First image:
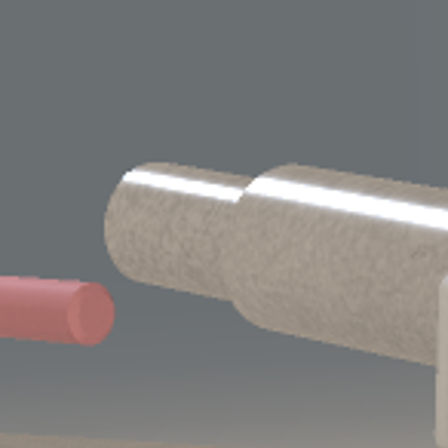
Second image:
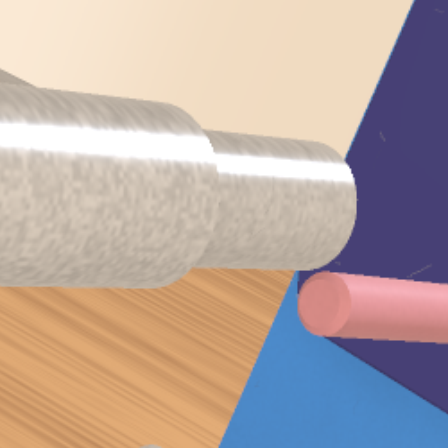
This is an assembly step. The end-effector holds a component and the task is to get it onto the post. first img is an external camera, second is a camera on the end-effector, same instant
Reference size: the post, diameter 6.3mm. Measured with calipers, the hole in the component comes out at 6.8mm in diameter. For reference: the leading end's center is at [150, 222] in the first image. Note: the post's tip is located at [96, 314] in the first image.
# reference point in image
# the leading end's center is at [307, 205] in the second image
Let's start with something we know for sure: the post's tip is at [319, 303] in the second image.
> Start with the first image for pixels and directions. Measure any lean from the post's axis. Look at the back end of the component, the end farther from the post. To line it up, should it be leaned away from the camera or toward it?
Away

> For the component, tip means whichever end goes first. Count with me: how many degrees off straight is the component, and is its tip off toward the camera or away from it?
3 degrees, away from the camera.

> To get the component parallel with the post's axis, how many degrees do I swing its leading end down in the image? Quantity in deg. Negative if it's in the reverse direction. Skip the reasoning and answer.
5

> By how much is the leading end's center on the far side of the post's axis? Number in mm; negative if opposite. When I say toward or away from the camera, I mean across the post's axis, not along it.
-1.5

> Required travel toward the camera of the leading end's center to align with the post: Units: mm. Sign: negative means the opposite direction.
-1.5

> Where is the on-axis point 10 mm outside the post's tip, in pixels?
[163, 320]

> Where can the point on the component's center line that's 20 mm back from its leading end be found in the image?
[283, 247]

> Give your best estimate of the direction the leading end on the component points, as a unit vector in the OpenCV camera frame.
[-0.57, -0.23, 0.79]

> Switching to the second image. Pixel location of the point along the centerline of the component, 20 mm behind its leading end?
[153, 195]

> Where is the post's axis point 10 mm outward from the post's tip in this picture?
[257, 298]

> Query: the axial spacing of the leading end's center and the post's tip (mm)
8.6

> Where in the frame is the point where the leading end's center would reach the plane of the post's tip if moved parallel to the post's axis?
[359, 213]

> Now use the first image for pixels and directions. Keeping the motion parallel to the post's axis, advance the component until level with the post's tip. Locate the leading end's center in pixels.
[92, 218]

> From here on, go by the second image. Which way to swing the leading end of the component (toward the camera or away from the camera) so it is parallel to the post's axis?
Away
